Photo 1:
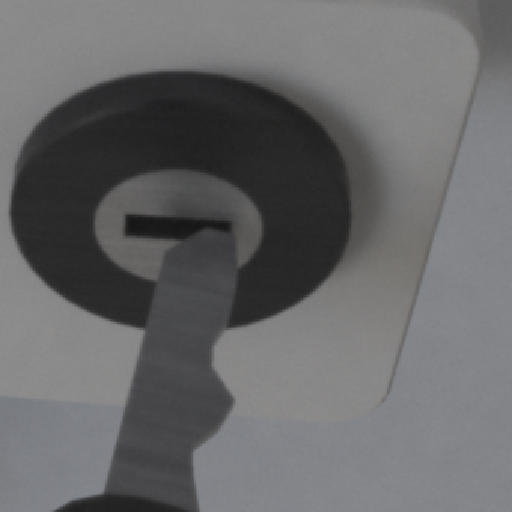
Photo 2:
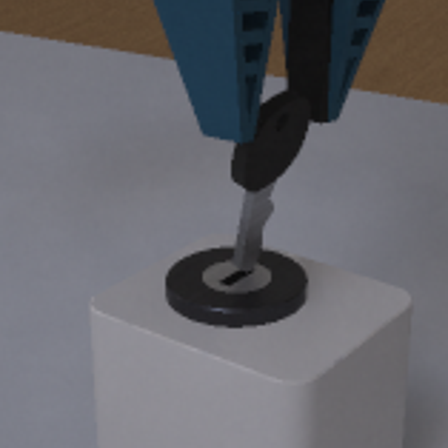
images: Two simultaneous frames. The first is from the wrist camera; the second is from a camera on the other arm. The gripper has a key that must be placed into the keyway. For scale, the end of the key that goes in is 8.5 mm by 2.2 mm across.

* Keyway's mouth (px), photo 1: [177, 228]
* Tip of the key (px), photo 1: [219, 237]
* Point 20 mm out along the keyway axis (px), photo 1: [168, 417]
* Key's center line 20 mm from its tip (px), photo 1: [168, 454]
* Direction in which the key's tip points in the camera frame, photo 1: [0.26, -0.87, 0.43]
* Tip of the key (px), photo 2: [247, 267]
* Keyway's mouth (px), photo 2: [237, 276]
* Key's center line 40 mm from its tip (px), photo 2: [275, 118]
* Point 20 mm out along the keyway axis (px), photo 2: [236, 188]
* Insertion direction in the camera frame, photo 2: [-0.05, 0.90, 0.43]
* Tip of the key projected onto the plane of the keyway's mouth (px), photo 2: [247, 270]
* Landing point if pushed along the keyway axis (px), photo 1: [219, 231]
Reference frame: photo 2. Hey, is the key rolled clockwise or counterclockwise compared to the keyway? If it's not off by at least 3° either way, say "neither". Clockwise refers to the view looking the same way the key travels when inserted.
neither
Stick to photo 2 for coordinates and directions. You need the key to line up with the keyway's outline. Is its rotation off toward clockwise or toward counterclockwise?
It's off toward clockwise.
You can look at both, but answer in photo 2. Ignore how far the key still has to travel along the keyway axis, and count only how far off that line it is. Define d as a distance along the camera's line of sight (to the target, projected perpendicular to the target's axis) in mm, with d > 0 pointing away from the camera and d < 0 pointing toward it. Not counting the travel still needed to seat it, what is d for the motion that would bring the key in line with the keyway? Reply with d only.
-3.0
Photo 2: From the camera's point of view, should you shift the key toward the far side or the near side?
The near side
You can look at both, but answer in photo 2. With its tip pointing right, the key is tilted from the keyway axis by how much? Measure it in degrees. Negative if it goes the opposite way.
-8
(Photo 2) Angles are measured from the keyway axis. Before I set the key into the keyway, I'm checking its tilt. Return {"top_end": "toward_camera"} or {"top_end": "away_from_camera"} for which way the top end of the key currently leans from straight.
{"top_end": "toward_camera"}
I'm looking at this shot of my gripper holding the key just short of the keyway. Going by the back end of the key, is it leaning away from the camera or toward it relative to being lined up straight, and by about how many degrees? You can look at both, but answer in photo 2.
Toward the camera, 18°
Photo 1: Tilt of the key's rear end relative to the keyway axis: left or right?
Left
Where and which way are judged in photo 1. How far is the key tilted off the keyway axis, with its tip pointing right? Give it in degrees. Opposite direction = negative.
+10
